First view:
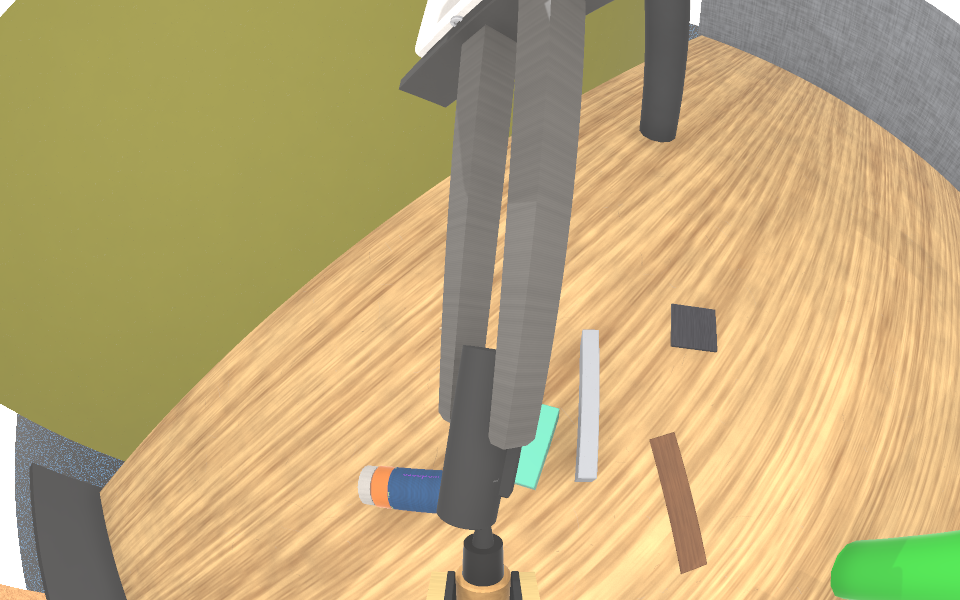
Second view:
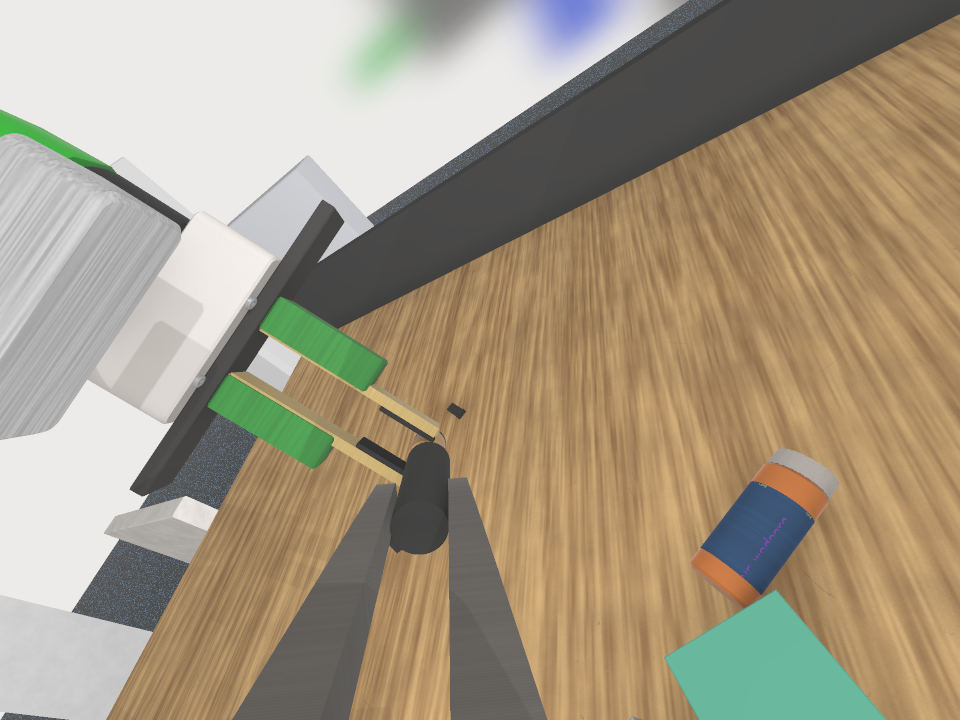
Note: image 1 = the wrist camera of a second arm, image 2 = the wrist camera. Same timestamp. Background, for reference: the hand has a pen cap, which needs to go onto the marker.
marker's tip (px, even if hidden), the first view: (483, 520)
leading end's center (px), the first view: (466, 515)
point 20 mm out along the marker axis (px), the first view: (483, 450)
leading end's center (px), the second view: (428, 461)
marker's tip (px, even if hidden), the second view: (422, 471)
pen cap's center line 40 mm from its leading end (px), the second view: (420, 523)
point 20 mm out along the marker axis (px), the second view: (418, 486)
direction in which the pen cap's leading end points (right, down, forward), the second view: [-0.06, -0.17, 0.98]
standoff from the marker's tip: 1 mm
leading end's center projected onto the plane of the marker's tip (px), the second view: (428, 460)
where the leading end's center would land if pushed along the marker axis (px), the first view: (466, 520)

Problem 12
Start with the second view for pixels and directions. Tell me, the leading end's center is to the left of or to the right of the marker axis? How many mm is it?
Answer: right, 2 mm

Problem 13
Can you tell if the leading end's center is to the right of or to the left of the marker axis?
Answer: right

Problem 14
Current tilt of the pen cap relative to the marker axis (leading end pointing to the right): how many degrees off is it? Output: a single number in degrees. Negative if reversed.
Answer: +1

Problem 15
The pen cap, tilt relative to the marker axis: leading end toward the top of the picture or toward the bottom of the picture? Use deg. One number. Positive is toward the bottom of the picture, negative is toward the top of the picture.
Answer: -11

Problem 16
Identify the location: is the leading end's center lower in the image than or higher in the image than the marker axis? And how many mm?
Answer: higher, 4 mm
